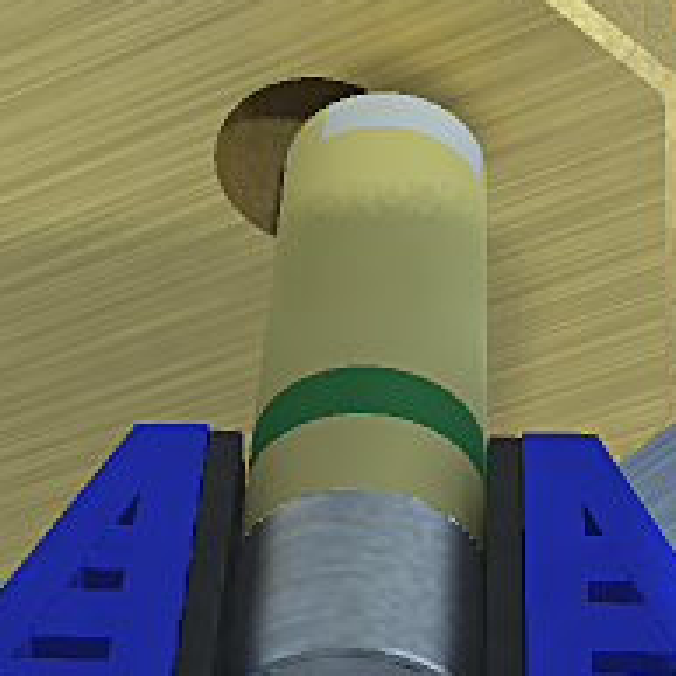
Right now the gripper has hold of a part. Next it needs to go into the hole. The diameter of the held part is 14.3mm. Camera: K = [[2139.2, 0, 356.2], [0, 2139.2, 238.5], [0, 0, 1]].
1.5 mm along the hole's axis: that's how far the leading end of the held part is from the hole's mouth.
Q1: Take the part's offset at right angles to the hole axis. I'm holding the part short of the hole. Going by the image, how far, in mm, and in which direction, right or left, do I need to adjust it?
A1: 4.8 mm, left

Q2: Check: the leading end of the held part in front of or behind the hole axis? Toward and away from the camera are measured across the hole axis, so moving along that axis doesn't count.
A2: in front

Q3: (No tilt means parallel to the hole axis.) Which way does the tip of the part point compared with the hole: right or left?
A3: Left

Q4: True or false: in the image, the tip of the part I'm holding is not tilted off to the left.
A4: False

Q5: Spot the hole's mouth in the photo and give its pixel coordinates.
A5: (319, 165)

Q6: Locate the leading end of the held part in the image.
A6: (385, 172)

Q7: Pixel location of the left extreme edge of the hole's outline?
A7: (214, 149)

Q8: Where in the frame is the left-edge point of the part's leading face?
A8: (286, 159)

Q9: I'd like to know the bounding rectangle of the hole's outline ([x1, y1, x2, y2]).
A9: [215, 77, 424, 247]

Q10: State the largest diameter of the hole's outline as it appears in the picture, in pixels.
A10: 211 px

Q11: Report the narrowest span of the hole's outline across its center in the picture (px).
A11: 168 px

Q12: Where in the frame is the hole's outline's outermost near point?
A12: (331, 79)

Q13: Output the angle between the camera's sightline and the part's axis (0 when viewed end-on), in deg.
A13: 37°

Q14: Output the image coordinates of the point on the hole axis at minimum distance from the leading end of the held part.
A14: (316, 177)

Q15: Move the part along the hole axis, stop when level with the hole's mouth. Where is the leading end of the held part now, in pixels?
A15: (387, 159)

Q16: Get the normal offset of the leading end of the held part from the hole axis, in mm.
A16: 5.0 mm
